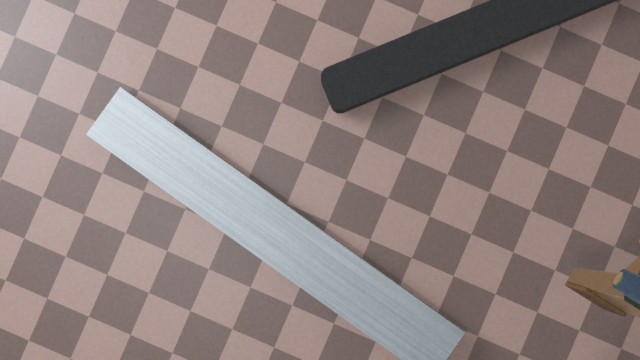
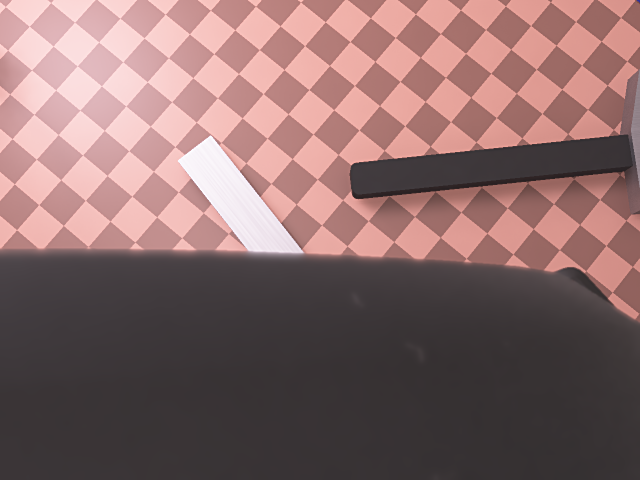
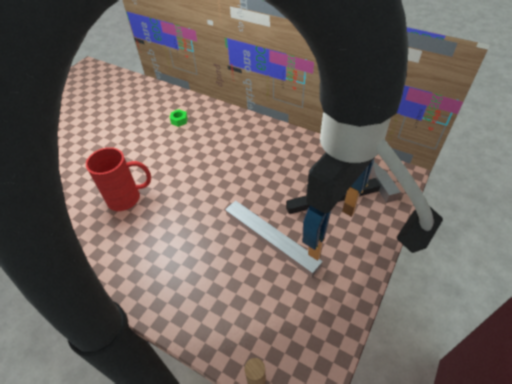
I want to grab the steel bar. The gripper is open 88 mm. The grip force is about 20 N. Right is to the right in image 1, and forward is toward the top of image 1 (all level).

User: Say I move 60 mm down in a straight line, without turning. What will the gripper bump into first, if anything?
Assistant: Nothing
